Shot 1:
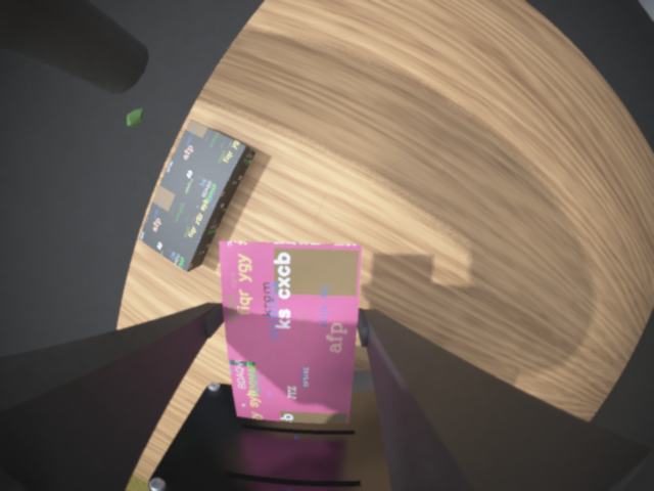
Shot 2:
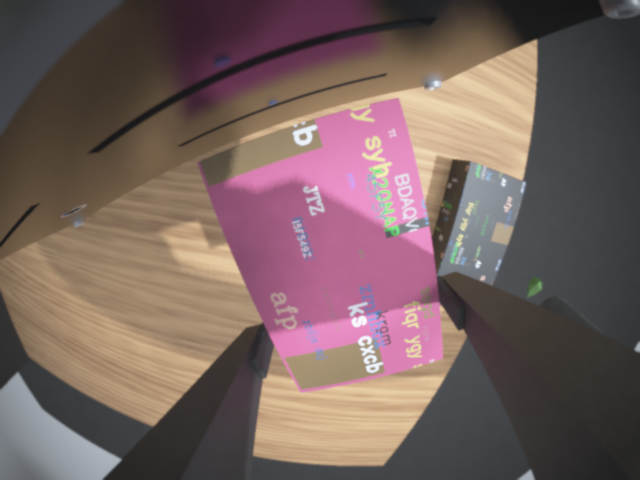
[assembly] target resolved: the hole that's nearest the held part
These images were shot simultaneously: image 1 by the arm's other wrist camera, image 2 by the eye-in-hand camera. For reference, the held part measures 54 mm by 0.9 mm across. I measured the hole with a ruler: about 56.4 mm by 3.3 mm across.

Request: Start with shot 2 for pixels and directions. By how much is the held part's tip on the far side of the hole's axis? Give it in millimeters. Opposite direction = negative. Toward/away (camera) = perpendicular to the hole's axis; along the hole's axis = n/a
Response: 0.5
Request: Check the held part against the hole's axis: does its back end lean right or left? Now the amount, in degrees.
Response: 0.2 degrees left
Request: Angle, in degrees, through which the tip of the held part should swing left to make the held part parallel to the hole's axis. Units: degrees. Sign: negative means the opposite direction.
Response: 0.2
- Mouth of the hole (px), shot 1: (297, 431)
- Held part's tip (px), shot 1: (291, 421)
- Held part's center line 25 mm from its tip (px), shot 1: (290, 382)
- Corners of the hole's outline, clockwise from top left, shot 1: (242, 423), (354, 430), (355, 434), (240, 427)
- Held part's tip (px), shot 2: (293, 125)
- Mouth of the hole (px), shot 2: (275, 105)
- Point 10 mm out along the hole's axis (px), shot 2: (288, 142)
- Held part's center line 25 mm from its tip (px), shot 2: (323, 219)
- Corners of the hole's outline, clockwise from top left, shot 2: (175, 146), (388, 72), (385, 76), (181, 146)
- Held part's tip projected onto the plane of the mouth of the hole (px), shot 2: (285, 102)
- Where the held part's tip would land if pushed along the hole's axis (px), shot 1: (292, 430)
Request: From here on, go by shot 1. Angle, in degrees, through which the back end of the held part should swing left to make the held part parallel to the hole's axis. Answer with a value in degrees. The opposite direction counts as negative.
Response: 0.2
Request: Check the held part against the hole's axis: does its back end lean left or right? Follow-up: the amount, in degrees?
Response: 0.2 degrees right
